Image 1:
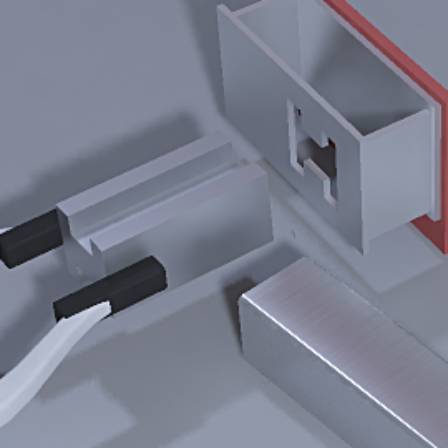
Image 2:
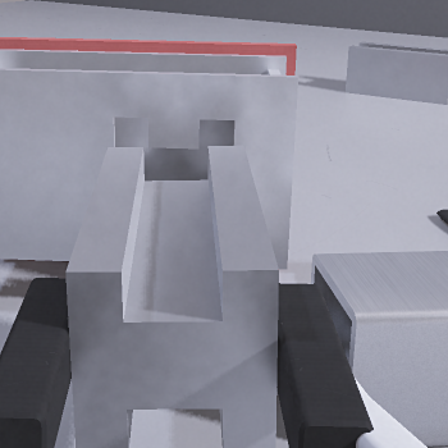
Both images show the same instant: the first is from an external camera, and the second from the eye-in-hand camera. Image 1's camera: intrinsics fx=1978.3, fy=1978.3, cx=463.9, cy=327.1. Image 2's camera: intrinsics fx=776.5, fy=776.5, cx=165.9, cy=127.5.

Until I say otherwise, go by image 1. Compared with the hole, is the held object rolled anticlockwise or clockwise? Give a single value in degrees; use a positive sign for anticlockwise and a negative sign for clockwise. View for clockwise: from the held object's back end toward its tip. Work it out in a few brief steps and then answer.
Across its tip, its midline runs from (242, 151) to (249, 218)
Matched to the hole, that would run from (243, 152) to (249, 217)
So it's rolled about 2° anticlockwise
Final answer: 2
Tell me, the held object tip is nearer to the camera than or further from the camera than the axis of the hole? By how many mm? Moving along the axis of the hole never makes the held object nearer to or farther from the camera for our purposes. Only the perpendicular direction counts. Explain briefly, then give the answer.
Image 1: tip at (246, 185), hole at (312, 154)
Image 2: tip at (176, 210), hole at (172, 176)
Let g be the gap along the axis, d the offset away from image 1's camera, and s the offset downward in image 1
s ≈ 0.5 mm
In image 1 it looks 24.1 mm out along the axis: 0.92 g + 0.39 d = 24.1
In image 2 it looks 1.9 mm across the axis (right is positive): -0.62 d + 0.78 s = 1.9
Solving: g = 27.2 mm, d = -2.4 mm
Final answer: Nearer, 2.4 mm
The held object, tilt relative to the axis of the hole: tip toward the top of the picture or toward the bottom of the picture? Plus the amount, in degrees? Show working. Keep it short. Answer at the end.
Tip at (246, 185)
50 mm back along its center line: (115, 247)
If it were straight, that would be at (113, 244)
The difference has a component of 3.4 px toward the bottom of the picture
At about 3.14 px/mm, that's 3.4 / 3.14 = 1.1 mm
Its back end leans asin(1.1 / 50) = 1° that way, so its tip points toward the top of the picture
Final answer: Up, 1 degree
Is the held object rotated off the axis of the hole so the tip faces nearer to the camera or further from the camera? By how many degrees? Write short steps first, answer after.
Tip at (246, 185)
50 mm back along its center line: (115, 247)
If it were straight, that would be at (113, 244)
The difference has a component of 1.1 px nearer to the camera
At about 0.92 px/mm, that's 1.1 / 0.92 = 1.2 mm
Its back end leans asin(1.2 / 50) = 1° that way, so its tip points further from the camera
Final answer: Further, 1 degree
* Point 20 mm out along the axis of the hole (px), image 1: (262, 176)
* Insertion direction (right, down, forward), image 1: [0.81, -0.41, 0.42]
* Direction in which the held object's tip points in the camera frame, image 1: [0.79, -0.43, 0.44]
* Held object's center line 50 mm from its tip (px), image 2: (174, 325)
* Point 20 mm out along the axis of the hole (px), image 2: (168, 204)
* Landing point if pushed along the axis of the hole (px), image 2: (181, 171)
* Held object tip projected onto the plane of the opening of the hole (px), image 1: (315, 154)
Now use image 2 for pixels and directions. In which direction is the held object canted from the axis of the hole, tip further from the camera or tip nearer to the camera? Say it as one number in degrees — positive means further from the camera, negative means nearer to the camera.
0
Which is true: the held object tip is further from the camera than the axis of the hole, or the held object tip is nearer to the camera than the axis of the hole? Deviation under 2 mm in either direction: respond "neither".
neither
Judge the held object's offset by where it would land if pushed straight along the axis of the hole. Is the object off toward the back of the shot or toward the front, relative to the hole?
Toward the front
